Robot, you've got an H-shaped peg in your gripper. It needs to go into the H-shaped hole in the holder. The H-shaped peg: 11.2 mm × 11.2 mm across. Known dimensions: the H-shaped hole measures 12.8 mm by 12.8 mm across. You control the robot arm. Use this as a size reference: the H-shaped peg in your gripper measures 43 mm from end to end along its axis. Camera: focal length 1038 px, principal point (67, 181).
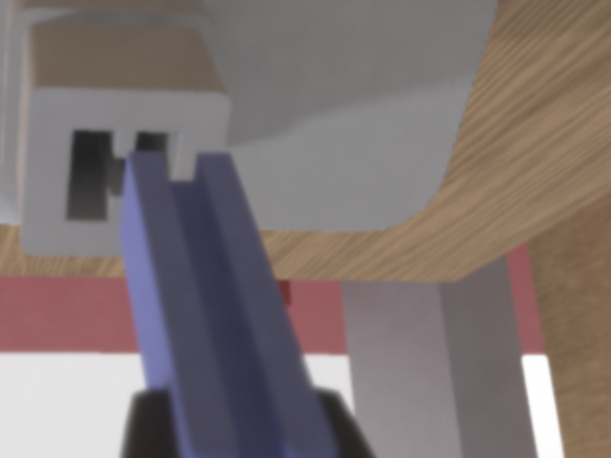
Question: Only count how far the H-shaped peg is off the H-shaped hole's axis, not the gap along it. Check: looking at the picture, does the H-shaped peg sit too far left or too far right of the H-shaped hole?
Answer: Too far right

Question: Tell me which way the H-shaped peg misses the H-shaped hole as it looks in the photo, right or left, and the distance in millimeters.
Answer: Right, 5.3 millimeters

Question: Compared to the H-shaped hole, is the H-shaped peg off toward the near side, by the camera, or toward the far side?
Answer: Toward the near side, 2.6 mm.

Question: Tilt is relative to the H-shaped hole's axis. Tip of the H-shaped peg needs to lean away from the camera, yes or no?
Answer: Yes

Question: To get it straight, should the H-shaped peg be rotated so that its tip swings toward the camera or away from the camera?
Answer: Away from the camera

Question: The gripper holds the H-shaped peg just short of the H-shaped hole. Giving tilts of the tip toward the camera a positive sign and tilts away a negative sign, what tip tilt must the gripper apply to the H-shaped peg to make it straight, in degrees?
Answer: -2°
